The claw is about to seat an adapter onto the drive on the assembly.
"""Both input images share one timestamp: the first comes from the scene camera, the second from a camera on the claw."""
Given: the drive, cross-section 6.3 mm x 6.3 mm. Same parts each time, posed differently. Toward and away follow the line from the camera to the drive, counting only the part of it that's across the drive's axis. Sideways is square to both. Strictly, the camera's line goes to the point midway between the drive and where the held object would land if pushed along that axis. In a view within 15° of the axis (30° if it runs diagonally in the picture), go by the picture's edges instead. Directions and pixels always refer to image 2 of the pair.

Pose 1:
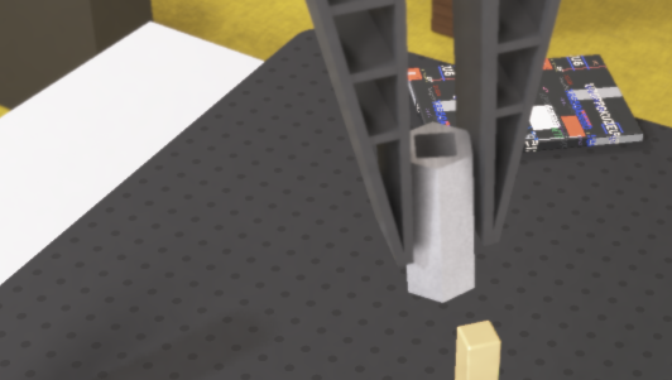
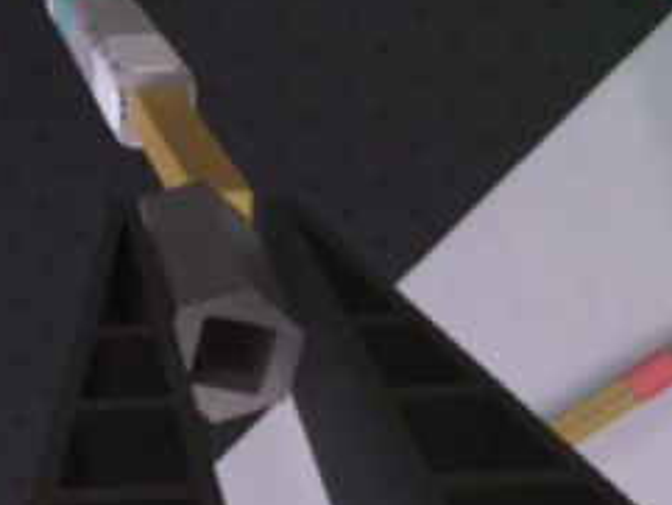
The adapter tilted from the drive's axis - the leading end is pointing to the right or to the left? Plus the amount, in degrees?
3° right

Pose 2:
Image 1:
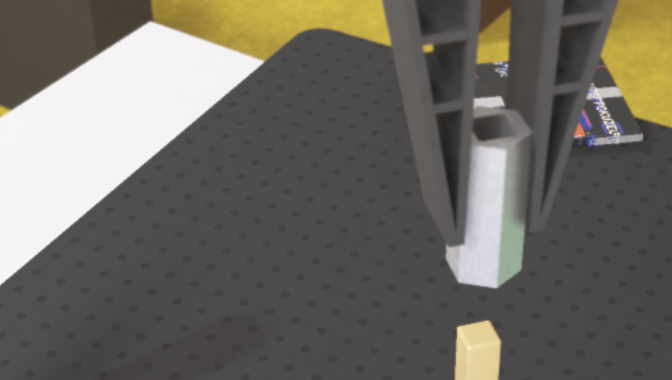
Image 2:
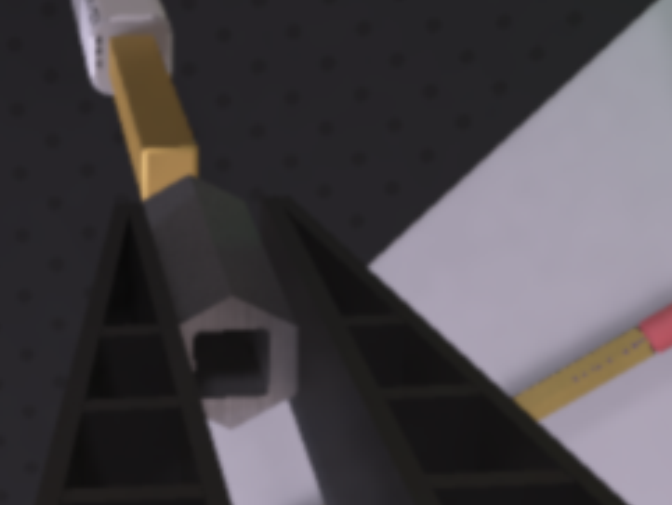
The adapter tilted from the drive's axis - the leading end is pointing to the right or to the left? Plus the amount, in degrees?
0°
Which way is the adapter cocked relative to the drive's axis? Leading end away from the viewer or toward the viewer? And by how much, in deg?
0°

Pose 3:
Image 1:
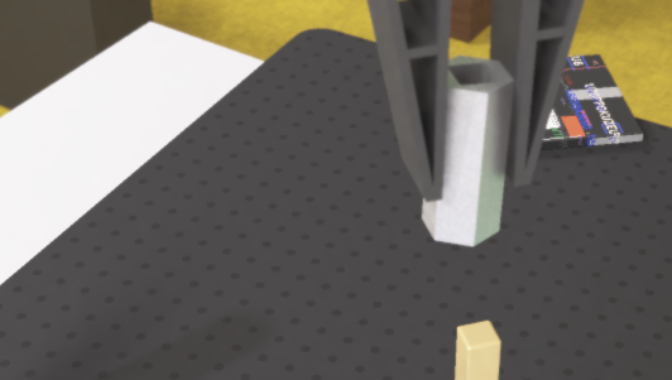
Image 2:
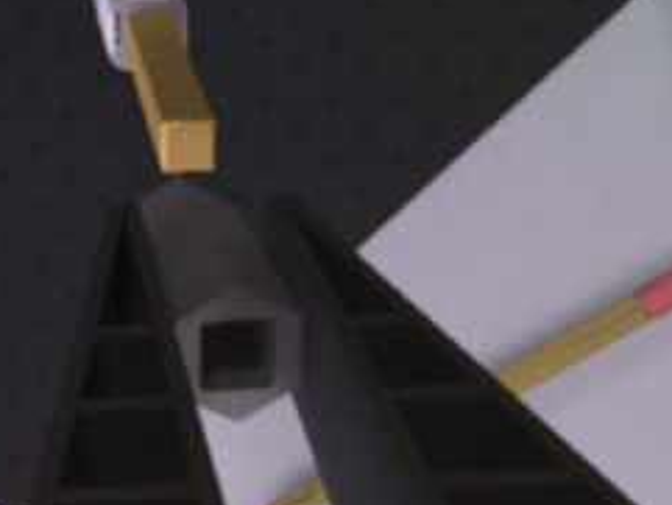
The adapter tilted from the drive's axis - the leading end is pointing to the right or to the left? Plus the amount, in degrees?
4° left
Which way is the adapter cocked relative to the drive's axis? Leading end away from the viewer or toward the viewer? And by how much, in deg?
2° away

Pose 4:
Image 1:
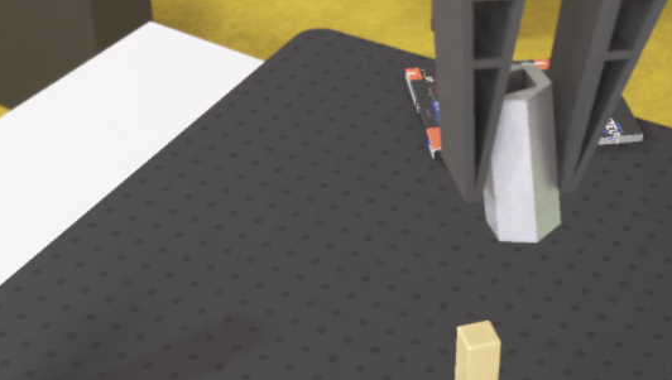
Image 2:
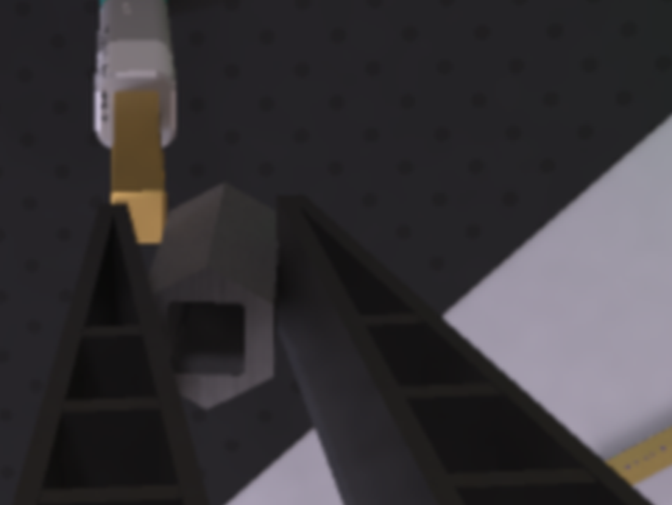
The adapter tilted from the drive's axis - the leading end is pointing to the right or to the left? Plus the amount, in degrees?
6° right
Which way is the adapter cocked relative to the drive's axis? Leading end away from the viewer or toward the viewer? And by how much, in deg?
5° away

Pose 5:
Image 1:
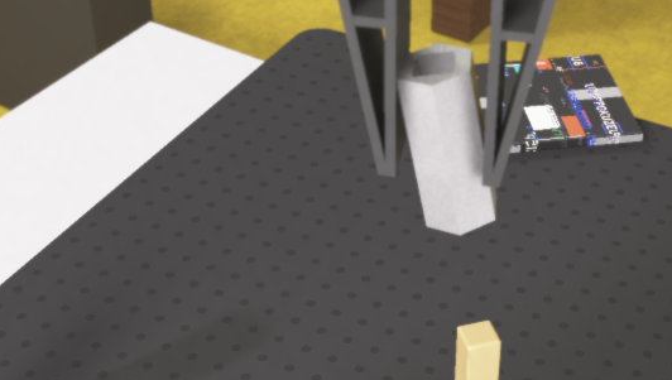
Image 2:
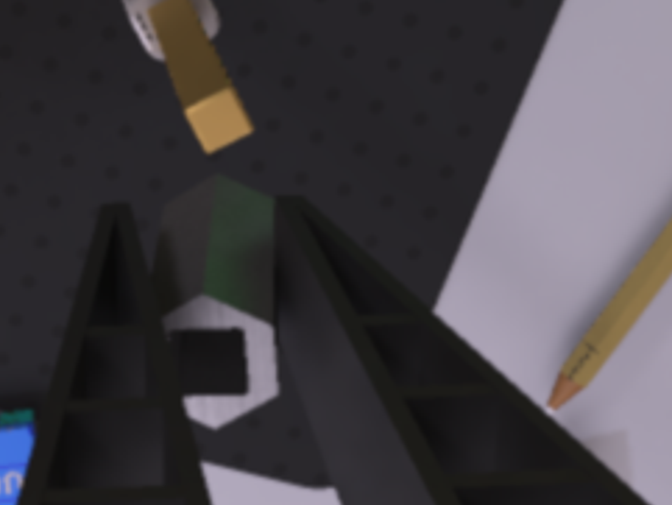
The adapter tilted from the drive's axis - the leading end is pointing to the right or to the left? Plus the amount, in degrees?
10° right

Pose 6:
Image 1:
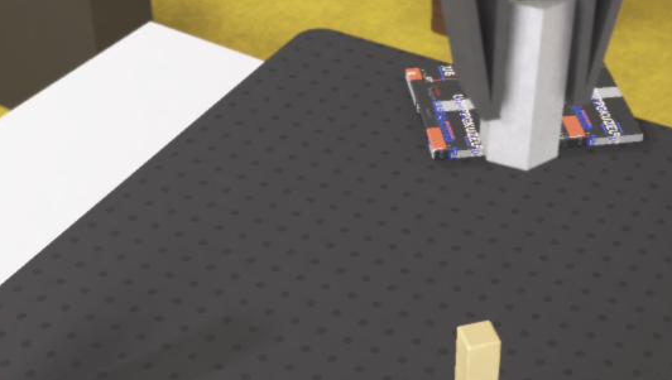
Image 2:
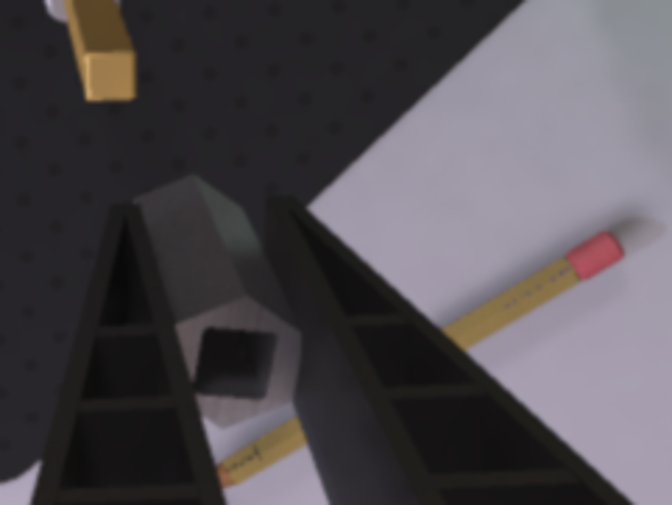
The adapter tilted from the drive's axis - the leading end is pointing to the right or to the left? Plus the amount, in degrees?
1° left
